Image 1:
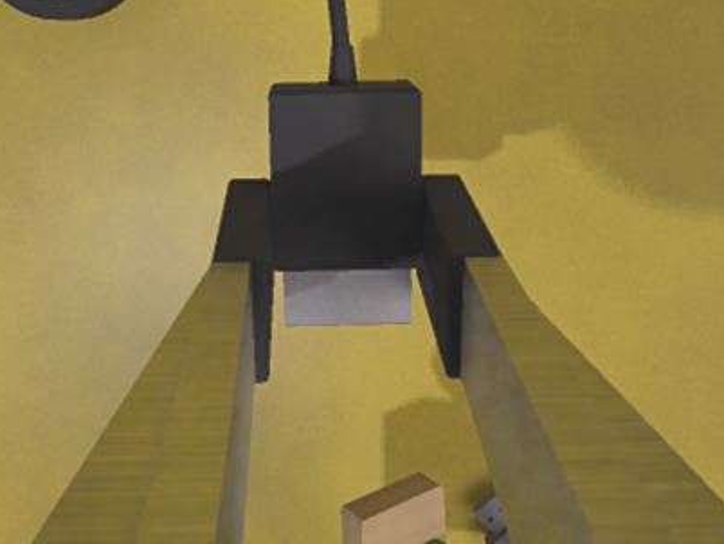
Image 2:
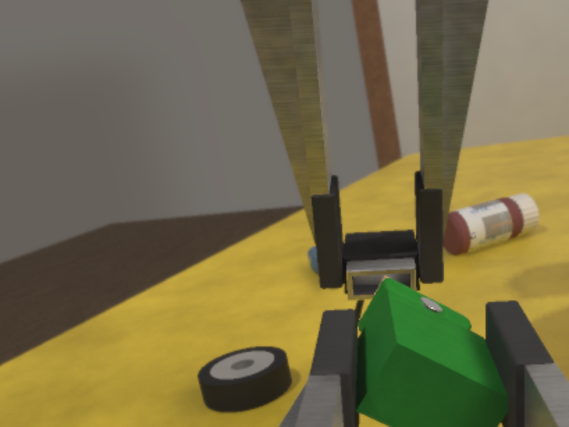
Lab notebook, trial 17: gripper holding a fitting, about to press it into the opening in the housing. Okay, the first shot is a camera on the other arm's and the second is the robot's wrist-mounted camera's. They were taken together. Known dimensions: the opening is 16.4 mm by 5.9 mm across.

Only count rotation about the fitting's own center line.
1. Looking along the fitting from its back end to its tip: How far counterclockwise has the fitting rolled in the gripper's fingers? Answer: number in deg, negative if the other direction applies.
-32
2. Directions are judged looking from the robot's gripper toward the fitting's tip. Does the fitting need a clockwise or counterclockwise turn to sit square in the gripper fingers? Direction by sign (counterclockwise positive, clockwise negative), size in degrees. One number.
32
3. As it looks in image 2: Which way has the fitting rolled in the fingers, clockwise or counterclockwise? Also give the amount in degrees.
clockwise, 32°
